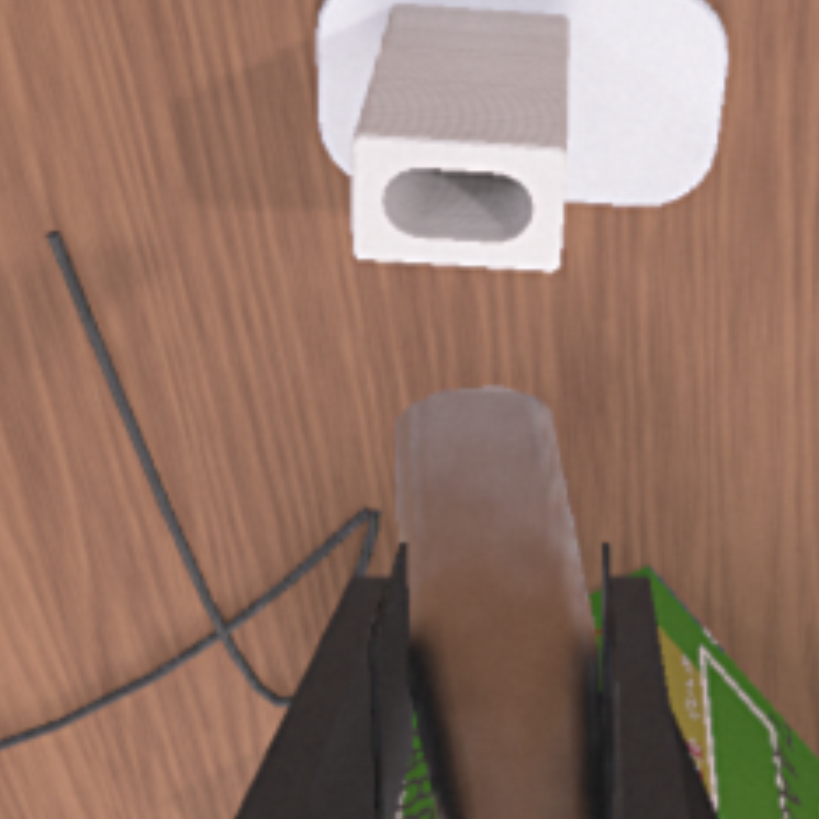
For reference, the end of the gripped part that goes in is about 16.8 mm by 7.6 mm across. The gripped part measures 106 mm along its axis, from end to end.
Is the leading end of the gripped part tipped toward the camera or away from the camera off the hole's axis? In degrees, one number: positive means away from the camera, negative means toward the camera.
3

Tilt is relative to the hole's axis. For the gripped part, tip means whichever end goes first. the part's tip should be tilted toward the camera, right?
yes

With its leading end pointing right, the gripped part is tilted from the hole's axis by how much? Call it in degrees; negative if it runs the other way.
-7

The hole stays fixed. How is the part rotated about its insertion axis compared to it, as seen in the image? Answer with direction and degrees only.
counterclockwise 4 degrees

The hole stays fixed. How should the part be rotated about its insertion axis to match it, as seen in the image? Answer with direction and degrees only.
clockwise 4 degrees

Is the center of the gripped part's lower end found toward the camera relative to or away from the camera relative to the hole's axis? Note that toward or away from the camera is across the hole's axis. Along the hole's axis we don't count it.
Away

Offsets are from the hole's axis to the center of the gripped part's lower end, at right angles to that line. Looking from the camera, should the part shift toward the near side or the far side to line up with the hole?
Near side
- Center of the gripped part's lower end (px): (471, 406)
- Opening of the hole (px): (457, 205)
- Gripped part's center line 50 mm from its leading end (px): (513, 747)
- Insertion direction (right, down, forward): [0.00, -0.55, 0.84]
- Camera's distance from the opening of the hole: 19.6 cm
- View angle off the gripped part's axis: 34°
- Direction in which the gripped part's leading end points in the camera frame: [-0.13, -0.51, 0.85]
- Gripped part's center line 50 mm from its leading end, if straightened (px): (432, 766)
